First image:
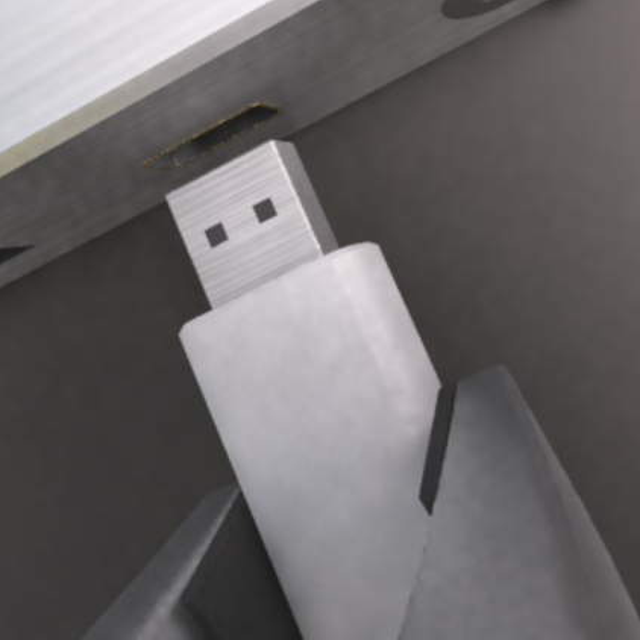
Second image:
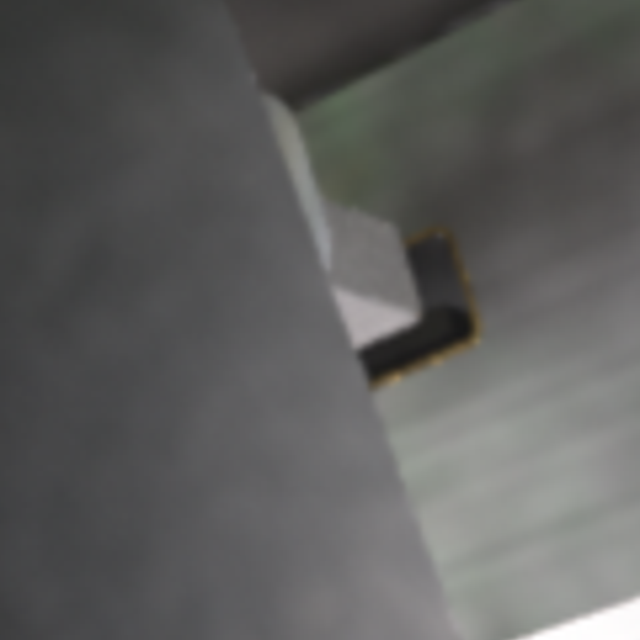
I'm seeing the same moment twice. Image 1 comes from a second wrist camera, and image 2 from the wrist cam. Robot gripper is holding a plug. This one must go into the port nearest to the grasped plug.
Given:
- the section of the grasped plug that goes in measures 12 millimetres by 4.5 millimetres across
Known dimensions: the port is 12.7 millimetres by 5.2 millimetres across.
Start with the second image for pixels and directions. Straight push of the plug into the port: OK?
Yes. It's lined up and straight, so slide it straight in.
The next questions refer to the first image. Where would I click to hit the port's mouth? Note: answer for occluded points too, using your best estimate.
[214, 137]
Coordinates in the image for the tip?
[229, 167]
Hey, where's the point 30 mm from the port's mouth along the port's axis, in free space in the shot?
[341, 431]
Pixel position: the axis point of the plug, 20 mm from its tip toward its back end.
[313, 362]
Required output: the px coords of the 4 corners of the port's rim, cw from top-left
[142, 165], [256, 104], [282, 111], [175, 167]
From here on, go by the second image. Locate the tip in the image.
[300, 321]
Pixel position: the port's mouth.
[345, 334]
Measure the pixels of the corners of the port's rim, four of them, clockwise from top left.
[222, 332], [445, 228], [479, 336], [249, 437]
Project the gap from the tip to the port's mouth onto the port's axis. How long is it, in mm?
3.3 mm
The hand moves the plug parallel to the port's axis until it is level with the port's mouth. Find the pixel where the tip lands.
[342, 333]
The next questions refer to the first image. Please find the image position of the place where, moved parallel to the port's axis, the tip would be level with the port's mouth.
[216, 136]
